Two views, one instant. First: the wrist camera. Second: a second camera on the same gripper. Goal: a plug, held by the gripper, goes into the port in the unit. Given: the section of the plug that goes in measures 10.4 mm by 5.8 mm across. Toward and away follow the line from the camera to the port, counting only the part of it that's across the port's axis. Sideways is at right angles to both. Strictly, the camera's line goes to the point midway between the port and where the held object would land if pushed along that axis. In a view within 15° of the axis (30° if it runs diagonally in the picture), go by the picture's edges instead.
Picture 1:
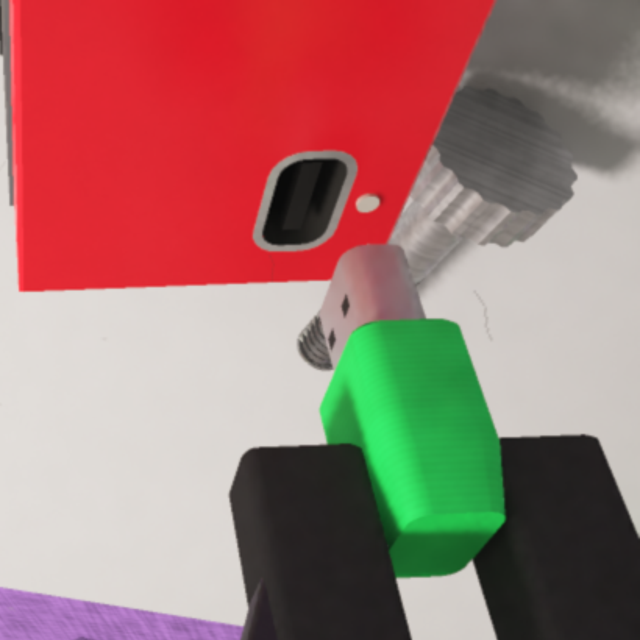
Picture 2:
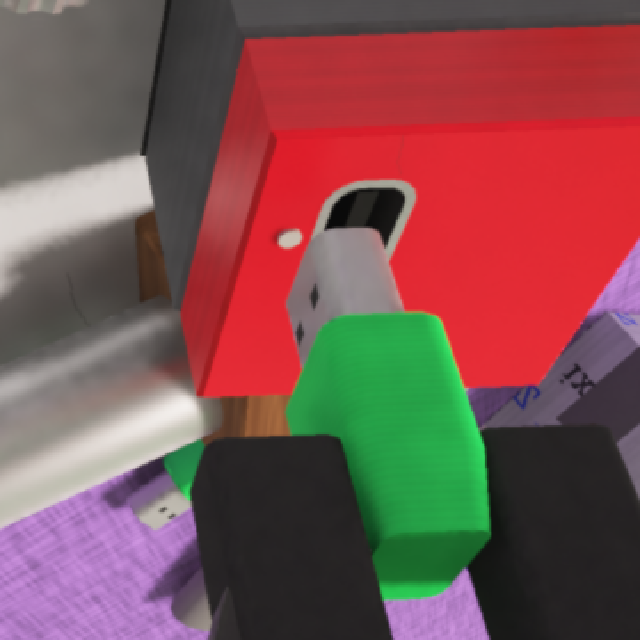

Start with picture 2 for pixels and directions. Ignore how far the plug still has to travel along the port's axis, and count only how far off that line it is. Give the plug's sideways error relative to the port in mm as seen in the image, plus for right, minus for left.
-2.8 mm
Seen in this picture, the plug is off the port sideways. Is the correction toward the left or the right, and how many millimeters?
Toward the right, 2.8 mm
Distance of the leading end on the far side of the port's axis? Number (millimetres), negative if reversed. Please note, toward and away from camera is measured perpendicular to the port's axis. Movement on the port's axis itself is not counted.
-4.9
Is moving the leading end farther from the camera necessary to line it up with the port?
yes
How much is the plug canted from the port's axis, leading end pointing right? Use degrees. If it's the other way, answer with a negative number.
+1
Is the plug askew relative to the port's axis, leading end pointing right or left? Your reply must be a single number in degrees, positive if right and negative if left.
+1
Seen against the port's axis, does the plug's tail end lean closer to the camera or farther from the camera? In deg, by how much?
farther, 1 degree
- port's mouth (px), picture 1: (303, 203)
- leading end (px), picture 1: (360, 283)
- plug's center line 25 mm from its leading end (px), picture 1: (430, 525)
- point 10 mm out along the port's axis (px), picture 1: (324, 287)
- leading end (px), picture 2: (331, 270)
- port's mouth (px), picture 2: (356, 233)
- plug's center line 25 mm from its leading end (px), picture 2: (408, 542)
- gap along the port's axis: 7.0 mm
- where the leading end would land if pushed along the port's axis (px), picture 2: (312, 209)
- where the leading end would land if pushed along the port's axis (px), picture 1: (344, 226)
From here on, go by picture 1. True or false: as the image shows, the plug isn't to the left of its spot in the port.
True
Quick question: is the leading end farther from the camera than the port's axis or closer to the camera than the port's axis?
farther
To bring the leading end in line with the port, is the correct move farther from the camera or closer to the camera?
closer
